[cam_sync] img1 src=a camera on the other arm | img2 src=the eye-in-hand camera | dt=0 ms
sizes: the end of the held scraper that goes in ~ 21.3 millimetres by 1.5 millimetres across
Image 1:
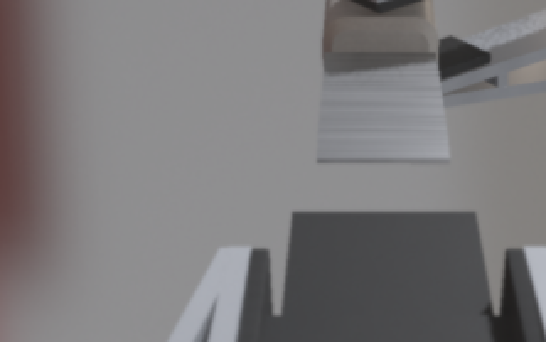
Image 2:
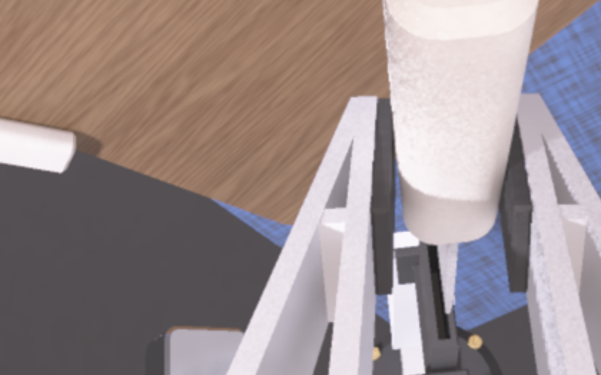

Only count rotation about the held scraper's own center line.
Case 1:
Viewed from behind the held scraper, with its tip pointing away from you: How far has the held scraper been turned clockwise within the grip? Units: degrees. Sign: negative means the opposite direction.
-6

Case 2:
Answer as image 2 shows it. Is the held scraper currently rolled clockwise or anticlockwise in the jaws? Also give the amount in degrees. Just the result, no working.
6° anticlockwise

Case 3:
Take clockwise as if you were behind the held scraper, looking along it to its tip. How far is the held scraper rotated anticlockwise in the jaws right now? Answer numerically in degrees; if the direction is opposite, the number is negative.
6
